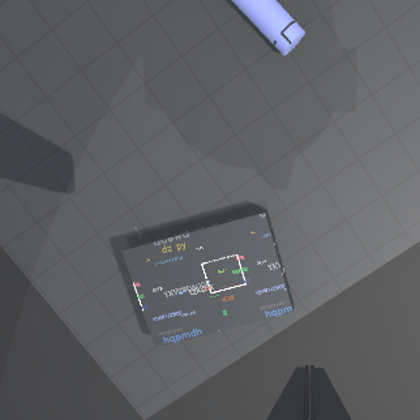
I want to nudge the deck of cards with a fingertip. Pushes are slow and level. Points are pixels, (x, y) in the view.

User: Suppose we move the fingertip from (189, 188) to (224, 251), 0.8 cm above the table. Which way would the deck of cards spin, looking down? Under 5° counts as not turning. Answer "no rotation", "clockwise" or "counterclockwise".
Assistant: clockwise

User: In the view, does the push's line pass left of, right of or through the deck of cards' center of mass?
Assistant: Right of it
